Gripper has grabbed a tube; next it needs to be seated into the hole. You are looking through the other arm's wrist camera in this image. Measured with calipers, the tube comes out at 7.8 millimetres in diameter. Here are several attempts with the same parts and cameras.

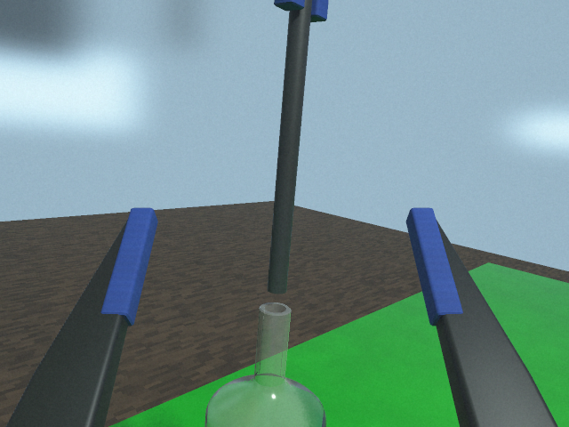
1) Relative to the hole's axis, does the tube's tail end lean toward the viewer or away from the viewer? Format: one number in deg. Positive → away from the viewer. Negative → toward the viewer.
0.0
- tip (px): (276, 290)
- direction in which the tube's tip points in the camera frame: [-0.08, 0.98, 0.19]
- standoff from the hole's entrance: 8 mm

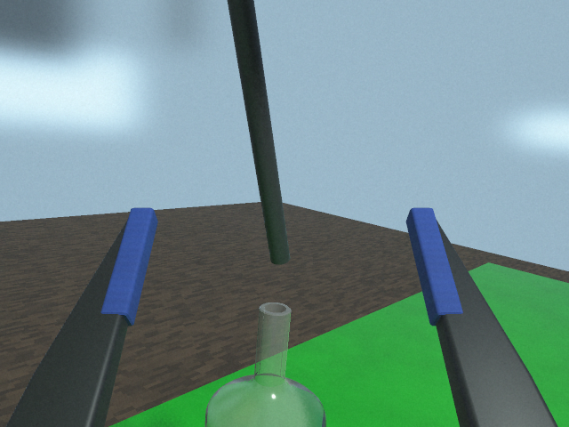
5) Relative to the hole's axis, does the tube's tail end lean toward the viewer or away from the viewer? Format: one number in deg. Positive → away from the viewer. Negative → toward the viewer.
-17.6
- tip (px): (280, 259)
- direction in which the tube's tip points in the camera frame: [0.13, 0.87, 0.47]
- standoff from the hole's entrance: 21 mm

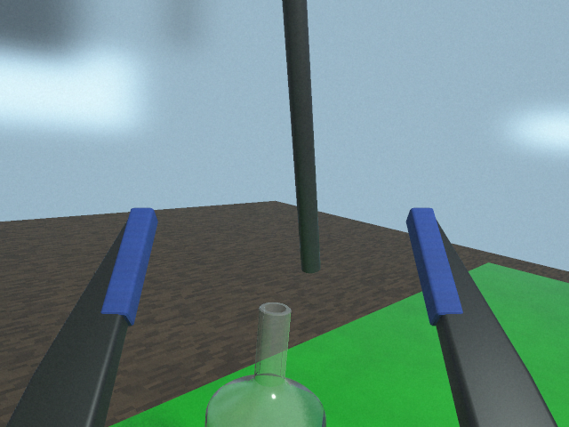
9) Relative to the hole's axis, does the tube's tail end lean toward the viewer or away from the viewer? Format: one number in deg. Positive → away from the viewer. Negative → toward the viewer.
-13.0
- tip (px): (311, 268)
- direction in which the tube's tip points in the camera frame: [0.08, 0.92, 0.40]
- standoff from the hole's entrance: 17 mm

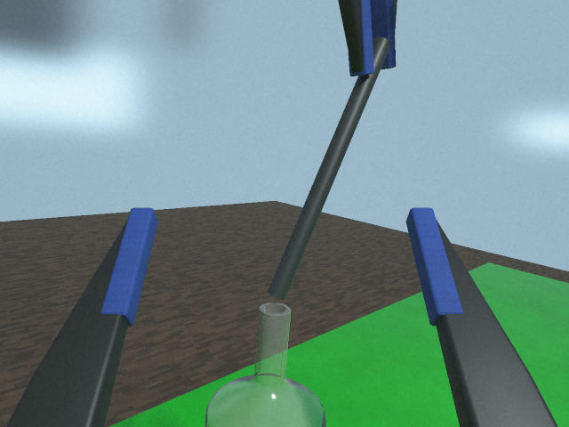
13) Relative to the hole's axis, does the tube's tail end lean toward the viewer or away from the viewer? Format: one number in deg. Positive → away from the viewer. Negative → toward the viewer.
15.6
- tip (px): (275, 296)
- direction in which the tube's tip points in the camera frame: [-0.39, 0.92, -0.08]
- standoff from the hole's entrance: 3 mm

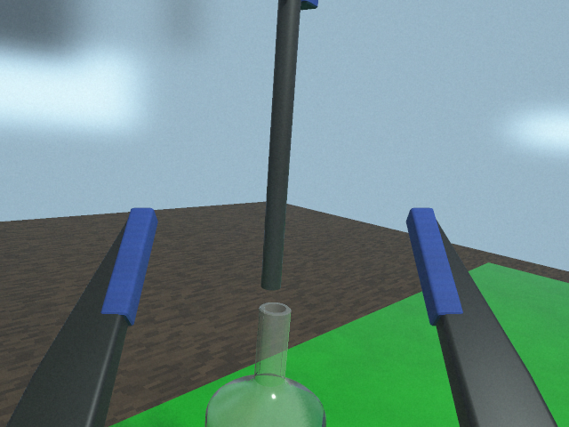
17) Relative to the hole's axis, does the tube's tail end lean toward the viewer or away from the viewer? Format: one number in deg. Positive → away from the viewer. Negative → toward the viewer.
-1.1
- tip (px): (270, 286)
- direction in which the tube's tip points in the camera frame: [-0.07, 0.98, 0.21]
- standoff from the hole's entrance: 10 mm

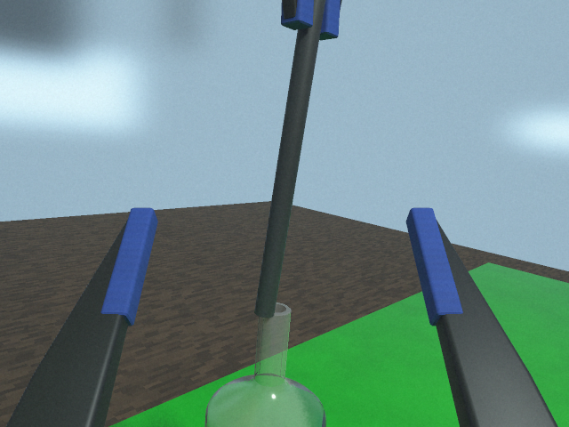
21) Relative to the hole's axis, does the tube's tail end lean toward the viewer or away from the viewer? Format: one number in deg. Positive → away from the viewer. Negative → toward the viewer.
-0.6
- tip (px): (264, 313)
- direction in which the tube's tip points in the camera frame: [-0.15, 0.97, 0.20]
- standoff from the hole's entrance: 0 mm
